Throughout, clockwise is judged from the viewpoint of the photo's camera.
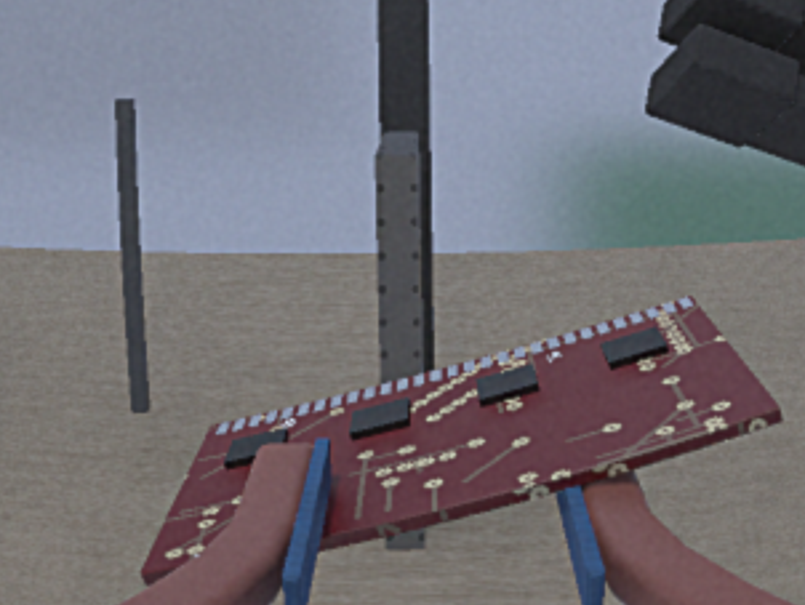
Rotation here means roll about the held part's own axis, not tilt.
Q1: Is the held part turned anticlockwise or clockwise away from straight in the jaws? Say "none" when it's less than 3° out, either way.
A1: Anticlockwise
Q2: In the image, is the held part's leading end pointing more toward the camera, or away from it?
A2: Away
